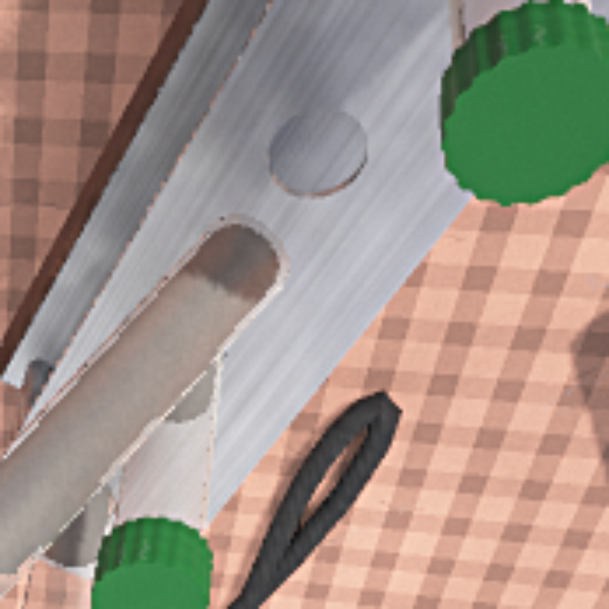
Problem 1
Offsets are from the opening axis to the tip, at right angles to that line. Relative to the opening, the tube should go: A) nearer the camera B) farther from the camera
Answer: A
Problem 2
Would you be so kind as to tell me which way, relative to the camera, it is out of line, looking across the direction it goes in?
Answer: Away from the camera
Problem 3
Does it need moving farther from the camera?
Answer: No.
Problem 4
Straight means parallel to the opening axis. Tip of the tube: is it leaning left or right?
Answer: Right.
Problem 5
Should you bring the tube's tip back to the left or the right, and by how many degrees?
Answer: The left, 32°
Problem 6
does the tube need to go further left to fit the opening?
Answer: no
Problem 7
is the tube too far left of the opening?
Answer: yes
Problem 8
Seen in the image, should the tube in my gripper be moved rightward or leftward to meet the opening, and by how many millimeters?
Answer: Rightward, 6.9 mm
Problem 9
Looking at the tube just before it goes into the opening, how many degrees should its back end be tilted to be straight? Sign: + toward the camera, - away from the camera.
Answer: +14°
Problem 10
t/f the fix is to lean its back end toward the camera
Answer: true
